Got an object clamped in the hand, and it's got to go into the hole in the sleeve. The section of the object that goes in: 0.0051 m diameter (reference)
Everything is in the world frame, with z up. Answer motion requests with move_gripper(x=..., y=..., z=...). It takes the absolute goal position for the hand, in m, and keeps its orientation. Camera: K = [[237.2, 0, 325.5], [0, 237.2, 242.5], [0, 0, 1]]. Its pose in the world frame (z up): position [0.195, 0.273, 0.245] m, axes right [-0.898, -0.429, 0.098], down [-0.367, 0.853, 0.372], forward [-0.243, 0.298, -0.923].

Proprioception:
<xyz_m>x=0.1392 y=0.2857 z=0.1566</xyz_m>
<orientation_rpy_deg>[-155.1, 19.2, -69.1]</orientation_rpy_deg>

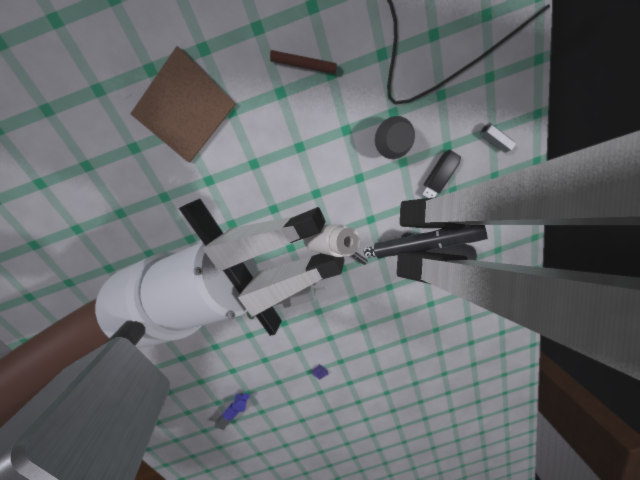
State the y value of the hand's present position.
0.2857 m

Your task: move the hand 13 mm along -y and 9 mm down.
move_gripper(x=0.1392, y=0.2727, z=0.1476)

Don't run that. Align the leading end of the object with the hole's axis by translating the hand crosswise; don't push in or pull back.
move_gripper(x=0.1427, y=0.2823, z=0.1560)
